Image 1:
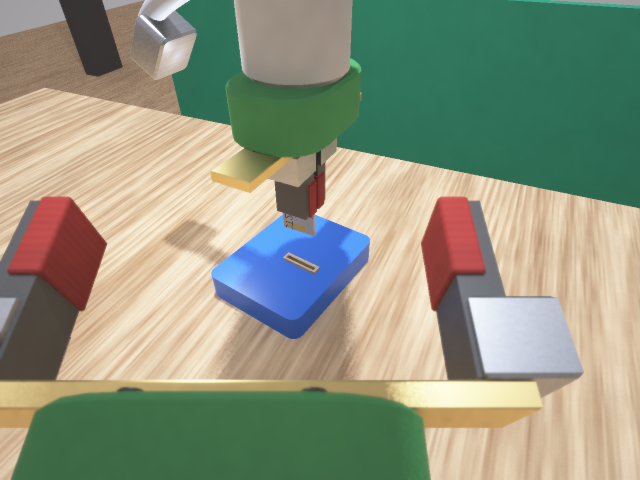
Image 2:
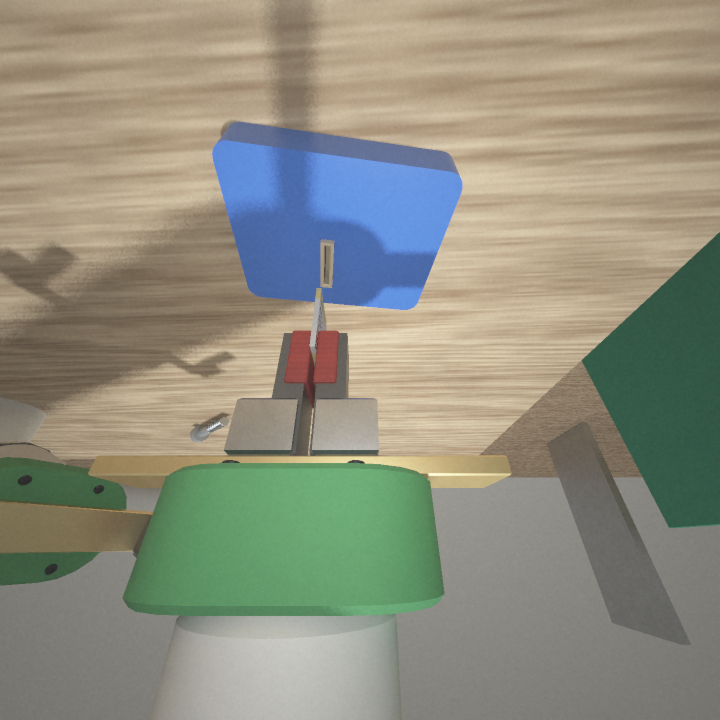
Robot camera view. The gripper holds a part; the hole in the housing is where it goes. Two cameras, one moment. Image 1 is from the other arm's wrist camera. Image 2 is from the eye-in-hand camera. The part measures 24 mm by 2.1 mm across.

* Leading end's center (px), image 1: (299, 230)
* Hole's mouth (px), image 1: (301, 262)
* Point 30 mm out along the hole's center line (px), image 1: (299, 230)
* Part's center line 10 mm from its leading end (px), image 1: (298, 219)
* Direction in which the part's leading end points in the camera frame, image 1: [0.00, 0.77, 0.64]
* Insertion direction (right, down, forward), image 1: [0.01, 0.77, 0.64]
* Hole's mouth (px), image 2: (326, 267)
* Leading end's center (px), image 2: (322, 307)
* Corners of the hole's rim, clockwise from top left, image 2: (324, 246), (329, 247), (328, 285), (323, 284)
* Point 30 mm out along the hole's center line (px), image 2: (322, 307)
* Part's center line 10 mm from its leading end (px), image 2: (320, 323)
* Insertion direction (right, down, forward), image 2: [0.01, -0.83, 0.56]
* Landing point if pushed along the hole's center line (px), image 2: (326, 267)
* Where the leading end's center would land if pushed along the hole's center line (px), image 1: (301, 262)
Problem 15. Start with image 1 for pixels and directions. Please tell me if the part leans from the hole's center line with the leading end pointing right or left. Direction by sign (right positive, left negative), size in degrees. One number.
-1
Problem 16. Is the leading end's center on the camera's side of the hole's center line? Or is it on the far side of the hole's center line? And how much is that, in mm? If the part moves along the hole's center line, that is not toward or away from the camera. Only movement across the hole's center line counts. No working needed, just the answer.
0.1 mm to the camera's side
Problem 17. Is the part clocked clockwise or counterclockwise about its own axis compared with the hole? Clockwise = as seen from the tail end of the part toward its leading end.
Counterclockwise
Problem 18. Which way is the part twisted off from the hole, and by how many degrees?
Counterclockwise, 7°
